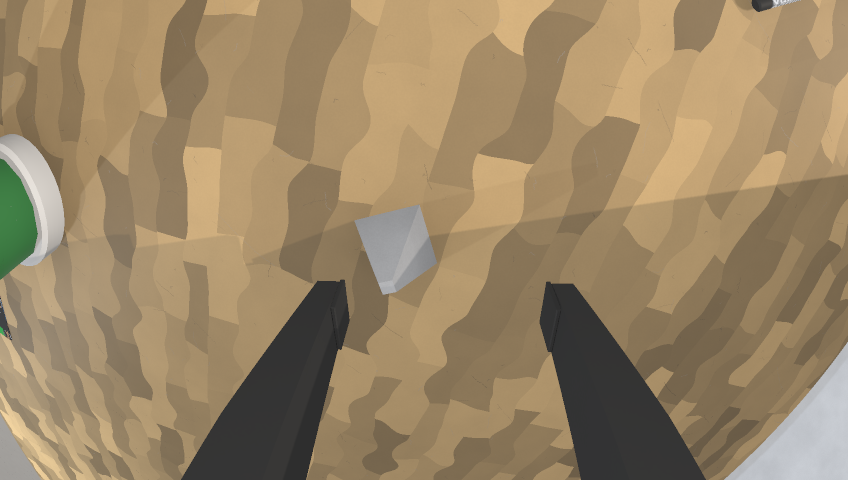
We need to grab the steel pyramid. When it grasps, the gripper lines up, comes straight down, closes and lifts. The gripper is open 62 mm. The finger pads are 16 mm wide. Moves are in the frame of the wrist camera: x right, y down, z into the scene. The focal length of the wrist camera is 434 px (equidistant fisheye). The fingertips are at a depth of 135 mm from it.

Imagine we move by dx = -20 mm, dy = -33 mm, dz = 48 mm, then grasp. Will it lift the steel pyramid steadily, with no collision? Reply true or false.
false

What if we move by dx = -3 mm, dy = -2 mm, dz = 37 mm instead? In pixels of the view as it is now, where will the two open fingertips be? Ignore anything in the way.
(357, 282) and (511, 284)

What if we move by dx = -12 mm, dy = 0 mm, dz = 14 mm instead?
(321, 294) and (499, 297)
